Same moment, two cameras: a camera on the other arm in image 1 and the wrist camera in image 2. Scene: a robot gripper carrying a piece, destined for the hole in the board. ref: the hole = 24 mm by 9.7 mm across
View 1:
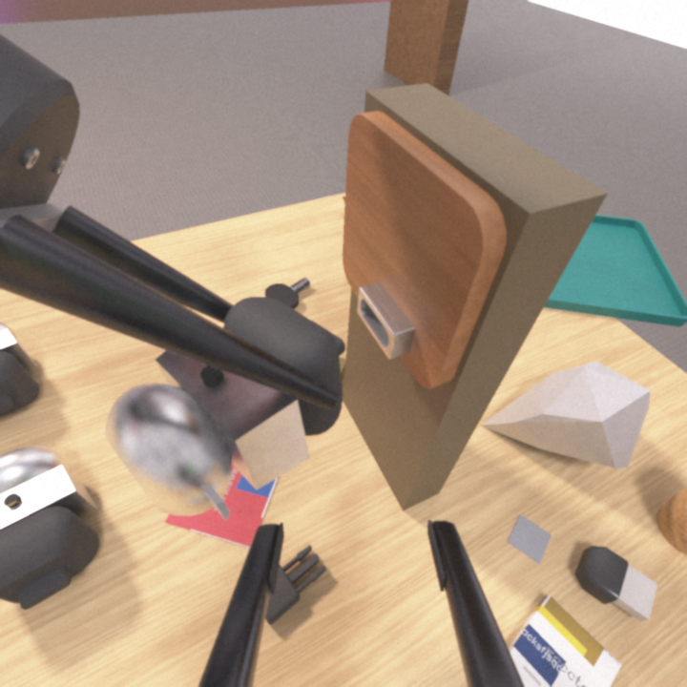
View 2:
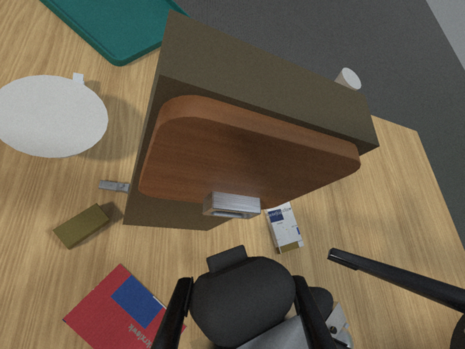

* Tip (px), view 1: (327, 335)
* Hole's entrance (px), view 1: (374, 322)
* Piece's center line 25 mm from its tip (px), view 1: (277, 370)
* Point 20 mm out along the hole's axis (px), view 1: (328, 337)
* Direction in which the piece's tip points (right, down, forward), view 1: [0.70, -0.52, 0.48]
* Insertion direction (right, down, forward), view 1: [0.90, -0.29, 0.31]
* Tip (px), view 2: (225, 251)
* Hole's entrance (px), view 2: (231, 214)
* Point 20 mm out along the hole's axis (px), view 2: (232, 253)
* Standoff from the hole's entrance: 18.9 mm
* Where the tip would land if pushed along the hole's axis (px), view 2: (225, 214)
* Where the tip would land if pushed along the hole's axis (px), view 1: (370, 321)

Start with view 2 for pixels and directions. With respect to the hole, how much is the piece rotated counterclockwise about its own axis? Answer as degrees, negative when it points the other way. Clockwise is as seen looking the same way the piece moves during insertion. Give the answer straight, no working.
8

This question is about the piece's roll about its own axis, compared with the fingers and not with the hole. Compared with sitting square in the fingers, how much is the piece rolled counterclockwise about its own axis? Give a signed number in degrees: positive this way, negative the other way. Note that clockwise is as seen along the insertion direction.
-21

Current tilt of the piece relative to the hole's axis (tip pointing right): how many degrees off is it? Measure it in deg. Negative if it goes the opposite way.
-18

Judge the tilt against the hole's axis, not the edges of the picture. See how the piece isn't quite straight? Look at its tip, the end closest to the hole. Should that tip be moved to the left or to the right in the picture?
Right

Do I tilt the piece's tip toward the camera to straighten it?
No.

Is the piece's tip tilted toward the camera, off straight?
Yes.

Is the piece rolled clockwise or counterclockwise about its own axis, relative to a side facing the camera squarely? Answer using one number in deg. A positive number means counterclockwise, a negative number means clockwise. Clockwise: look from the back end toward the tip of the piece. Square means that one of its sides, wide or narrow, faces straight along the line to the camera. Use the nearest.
-16

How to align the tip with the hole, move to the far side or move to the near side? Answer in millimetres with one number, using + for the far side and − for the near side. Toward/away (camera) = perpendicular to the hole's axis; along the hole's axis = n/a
-0.9
